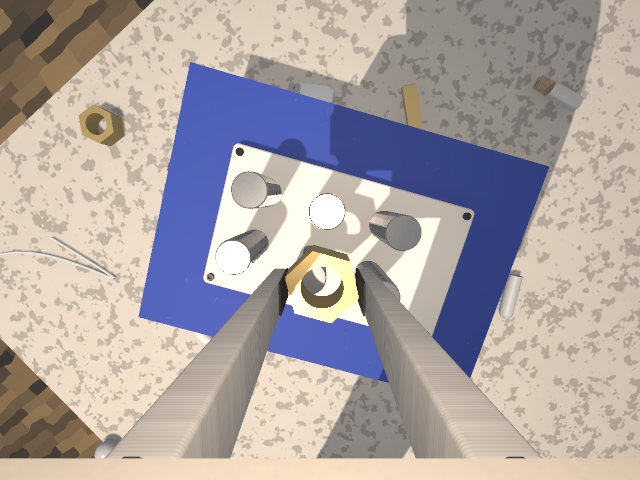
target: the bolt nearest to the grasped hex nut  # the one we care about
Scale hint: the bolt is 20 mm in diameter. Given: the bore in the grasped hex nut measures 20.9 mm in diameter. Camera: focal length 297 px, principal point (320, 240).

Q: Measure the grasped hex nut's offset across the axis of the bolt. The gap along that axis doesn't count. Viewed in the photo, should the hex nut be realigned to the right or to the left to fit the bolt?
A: Left
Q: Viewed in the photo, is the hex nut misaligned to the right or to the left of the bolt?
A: Right
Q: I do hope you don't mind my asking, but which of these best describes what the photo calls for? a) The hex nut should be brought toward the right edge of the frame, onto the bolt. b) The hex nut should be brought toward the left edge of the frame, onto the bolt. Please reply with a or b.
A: b
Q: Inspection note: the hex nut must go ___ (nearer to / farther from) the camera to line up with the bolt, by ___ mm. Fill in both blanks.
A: Farther from, 1 mm
